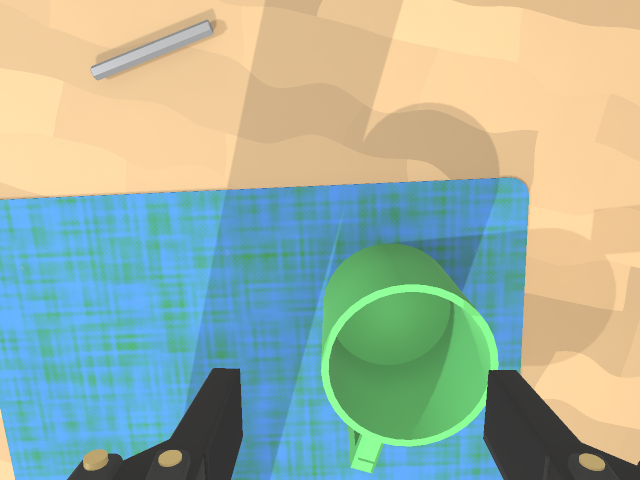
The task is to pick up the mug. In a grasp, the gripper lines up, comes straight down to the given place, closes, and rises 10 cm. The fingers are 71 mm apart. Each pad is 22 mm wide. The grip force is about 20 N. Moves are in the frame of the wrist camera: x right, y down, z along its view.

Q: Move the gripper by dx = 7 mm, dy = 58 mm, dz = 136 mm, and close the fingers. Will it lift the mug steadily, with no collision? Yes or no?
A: Yes
